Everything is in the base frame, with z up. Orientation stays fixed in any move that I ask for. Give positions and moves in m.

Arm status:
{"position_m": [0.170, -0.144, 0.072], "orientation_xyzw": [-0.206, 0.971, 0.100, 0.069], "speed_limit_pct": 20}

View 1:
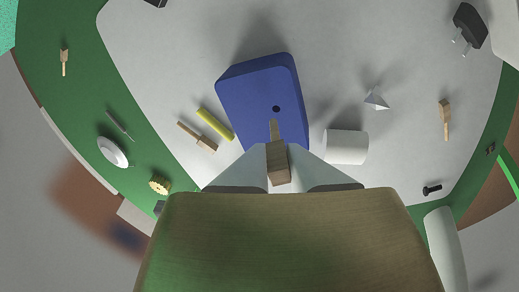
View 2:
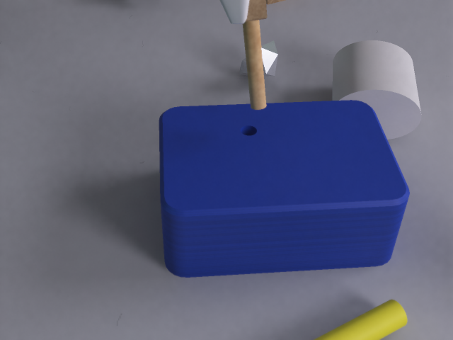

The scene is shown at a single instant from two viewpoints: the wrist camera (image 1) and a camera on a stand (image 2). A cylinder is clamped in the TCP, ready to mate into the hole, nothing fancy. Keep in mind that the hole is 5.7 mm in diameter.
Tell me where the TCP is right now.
[0.170, -0.144, 0.072]
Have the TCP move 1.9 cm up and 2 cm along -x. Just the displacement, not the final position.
[-0.020, 0.000, 0.019]
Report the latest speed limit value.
20%
